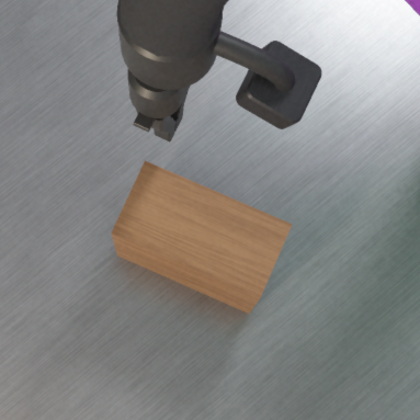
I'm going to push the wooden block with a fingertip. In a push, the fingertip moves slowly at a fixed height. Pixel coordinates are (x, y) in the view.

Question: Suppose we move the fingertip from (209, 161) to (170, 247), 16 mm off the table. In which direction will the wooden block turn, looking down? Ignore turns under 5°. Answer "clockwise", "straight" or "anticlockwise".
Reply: anticlockwise
